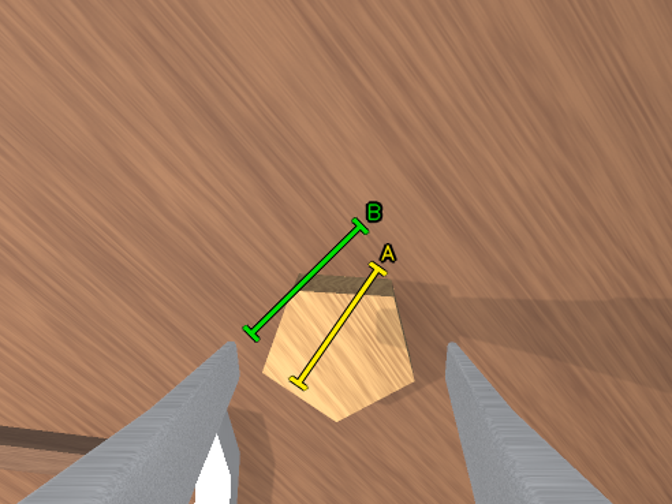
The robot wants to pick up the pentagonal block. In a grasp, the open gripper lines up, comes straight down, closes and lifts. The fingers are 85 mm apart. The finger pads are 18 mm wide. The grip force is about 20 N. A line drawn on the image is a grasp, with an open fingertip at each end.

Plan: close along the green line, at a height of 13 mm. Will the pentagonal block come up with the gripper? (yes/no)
no
